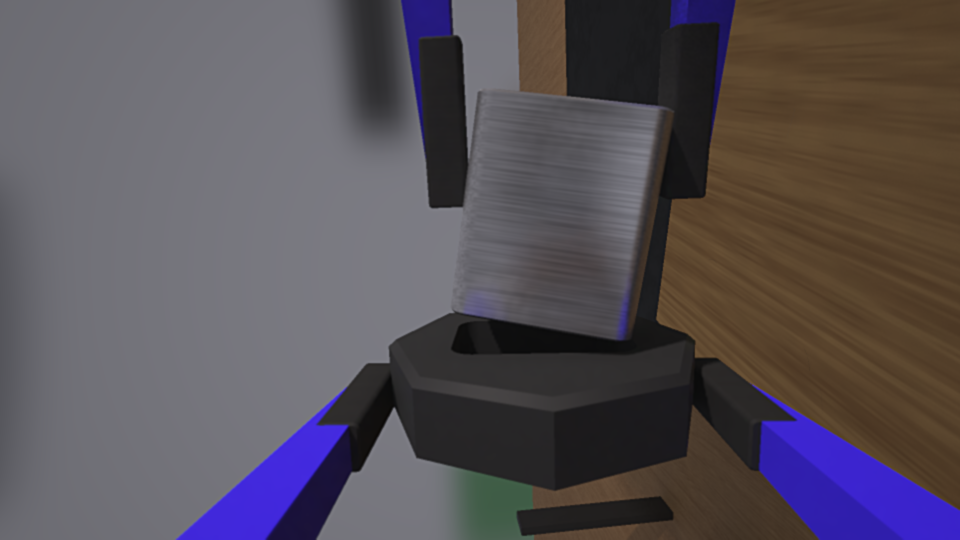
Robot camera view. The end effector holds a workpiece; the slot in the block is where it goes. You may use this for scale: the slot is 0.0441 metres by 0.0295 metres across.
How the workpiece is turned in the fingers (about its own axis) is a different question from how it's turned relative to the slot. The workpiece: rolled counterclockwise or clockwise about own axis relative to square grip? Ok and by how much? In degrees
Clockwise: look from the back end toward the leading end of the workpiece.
8° clockwise
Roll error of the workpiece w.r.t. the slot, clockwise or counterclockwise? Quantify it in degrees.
6° clockwise
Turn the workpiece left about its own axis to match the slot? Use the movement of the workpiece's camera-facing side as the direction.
No
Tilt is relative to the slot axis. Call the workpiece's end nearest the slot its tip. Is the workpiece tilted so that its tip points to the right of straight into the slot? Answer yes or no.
no
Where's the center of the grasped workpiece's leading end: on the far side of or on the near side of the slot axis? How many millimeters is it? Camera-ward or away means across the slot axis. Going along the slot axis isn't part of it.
3.2 mm to the near side
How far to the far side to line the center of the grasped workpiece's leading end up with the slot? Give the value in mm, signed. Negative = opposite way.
3.2
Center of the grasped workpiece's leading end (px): (540, 314)
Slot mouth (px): (540, 334)
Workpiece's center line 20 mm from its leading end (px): (552, 235)
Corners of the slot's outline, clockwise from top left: (460, 321), (614, 318), (642, 351), (448, 355)
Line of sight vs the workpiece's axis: 76°
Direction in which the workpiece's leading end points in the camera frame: [-0.13, 0.98, 0.17]
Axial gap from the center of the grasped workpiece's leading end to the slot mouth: 6.2 mm
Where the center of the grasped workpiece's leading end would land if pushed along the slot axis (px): (540, 338)
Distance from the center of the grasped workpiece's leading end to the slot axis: 3.2 mm
